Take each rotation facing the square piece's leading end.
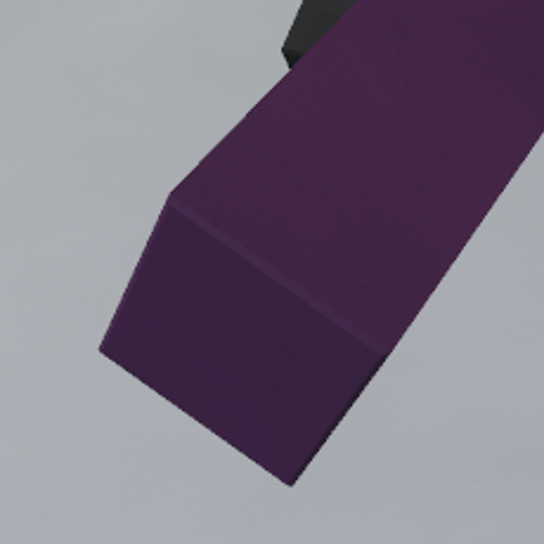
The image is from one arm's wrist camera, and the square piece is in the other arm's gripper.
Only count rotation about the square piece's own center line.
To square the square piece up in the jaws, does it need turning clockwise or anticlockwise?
anticlockwise
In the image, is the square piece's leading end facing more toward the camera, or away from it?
toward
